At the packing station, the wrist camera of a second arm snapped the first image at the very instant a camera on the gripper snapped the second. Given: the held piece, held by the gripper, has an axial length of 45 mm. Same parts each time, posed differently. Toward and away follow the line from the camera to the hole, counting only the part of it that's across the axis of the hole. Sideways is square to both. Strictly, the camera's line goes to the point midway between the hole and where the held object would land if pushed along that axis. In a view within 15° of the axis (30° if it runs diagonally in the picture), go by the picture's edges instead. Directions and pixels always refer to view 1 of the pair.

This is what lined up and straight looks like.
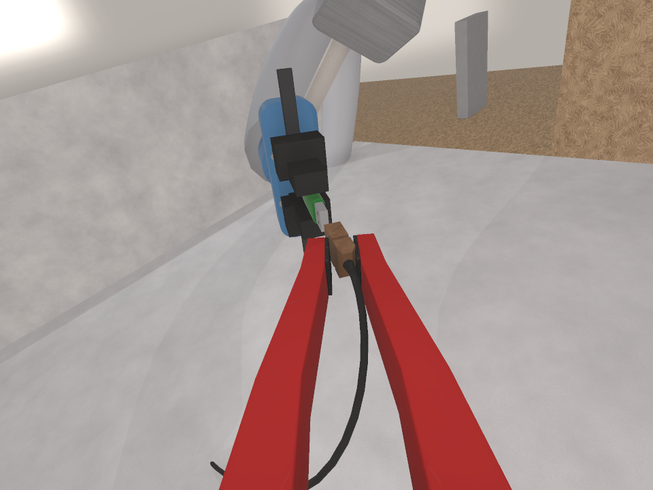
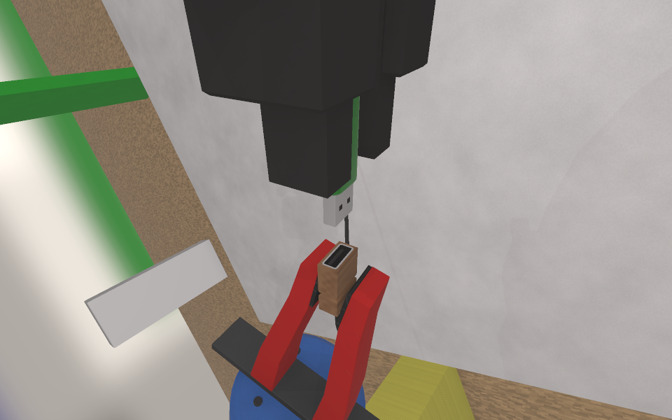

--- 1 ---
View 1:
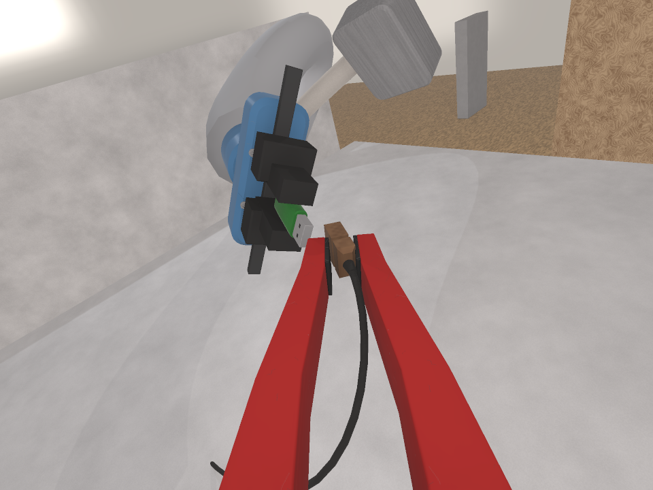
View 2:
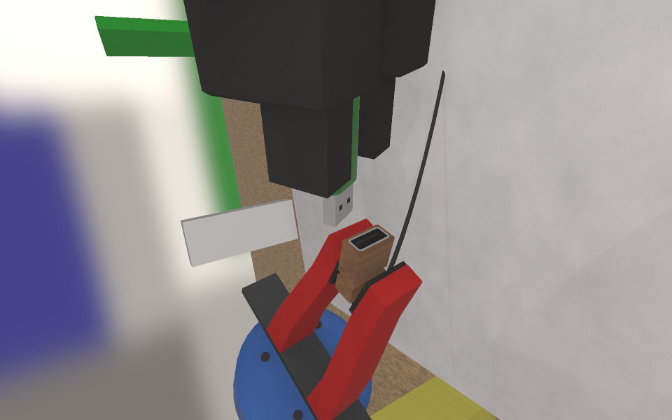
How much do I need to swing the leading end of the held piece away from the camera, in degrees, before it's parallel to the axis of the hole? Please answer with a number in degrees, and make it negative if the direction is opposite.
-4

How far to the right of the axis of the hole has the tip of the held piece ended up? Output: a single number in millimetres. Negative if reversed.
-11

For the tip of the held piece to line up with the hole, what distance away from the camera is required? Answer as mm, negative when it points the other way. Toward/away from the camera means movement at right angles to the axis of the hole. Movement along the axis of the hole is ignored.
6

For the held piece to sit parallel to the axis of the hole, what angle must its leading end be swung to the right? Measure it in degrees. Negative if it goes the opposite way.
-6

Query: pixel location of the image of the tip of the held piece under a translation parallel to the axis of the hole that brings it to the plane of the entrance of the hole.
(307, 238)

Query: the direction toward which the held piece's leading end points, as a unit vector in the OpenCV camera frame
[0.36, 0.51, -0.78]

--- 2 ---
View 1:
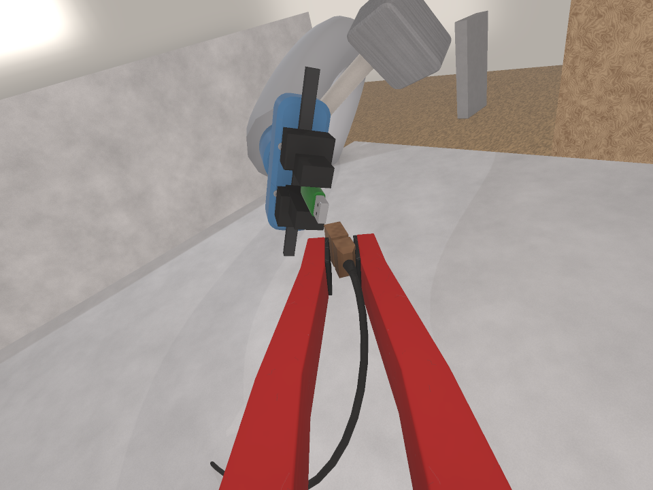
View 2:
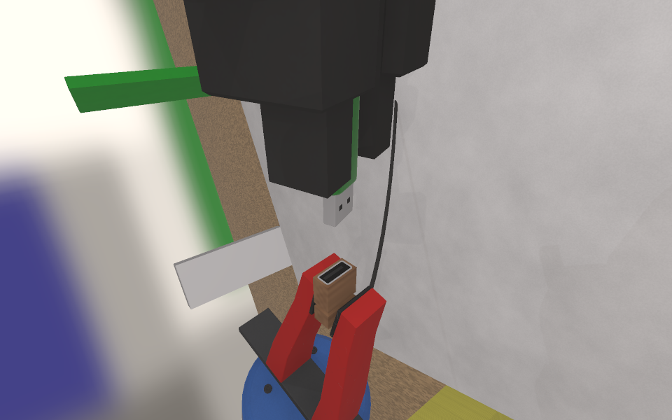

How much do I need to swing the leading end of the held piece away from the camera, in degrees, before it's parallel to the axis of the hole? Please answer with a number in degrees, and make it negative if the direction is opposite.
0

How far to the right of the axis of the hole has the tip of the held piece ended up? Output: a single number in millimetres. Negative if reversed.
1

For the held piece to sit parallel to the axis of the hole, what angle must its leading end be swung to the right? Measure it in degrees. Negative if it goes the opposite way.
0

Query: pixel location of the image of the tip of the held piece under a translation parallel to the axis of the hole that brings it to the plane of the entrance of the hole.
(336, 236)

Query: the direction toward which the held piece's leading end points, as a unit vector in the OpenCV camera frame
[0.25, 0.50, -0.83]
